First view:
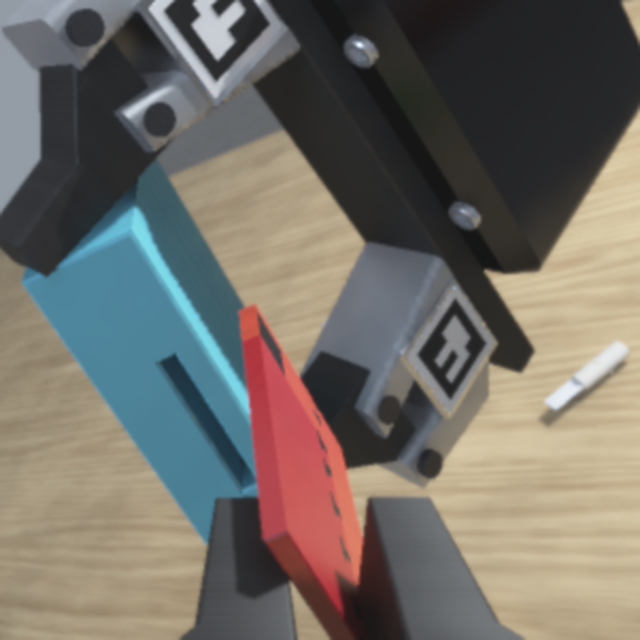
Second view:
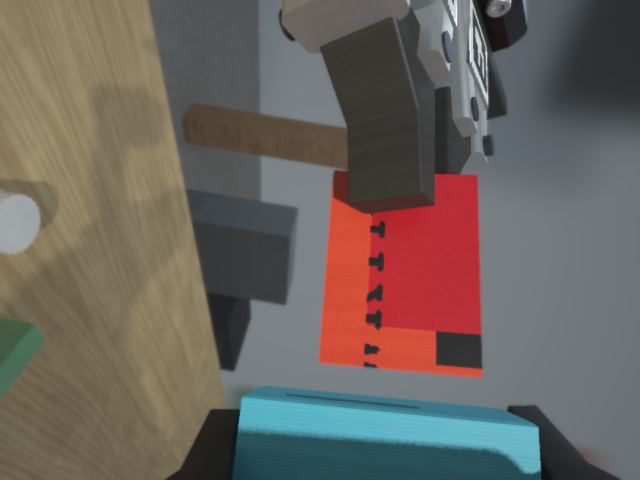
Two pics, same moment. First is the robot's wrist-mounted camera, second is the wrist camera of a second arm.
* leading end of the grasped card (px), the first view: [291, 381]
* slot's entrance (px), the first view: [210, 426]
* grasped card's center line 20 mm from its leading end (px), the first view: [316, 515]
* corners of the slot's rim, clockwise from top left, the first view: [158, 363], [175, 356], [259, 484], [243, 491]
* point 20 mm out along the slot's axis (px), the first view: [215, 553]
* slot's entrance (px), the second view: [350, 401]
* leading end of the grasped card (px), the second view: [398, 369]
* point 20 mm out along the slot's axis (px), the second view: [356, 292]
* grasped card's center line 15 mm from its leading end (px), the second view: [400, 271]
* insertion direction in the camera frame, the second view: [-0.08, 0.96, -0.25]
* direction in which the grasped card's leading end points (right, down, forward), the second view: [-0.08, 0.96, -0.25]
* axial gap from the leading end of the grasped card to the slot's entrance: 7 mm
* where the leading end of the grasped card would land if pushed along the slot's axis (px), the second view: [396, 420]
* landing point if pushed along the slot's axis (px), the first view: [285, 345]

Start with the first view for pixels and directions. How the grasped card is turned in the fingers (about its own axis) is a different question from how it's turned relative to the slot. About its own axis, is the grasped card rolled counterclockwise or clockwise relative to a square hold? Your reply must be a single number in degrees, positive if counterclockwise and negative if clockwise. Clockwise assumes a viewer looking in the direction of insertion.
28

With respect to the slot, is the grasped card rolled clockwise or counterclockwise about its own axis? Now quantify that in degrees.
0°

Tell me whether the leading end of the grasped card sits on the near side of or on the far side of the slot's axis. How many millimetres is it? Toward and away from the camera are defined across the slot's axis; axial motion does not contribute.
12 mm to the near side

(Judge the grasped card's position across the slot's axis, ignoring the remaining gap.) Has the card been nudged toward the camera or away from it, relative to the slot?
Toward it

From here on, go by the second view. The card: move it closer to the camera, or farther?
Farther
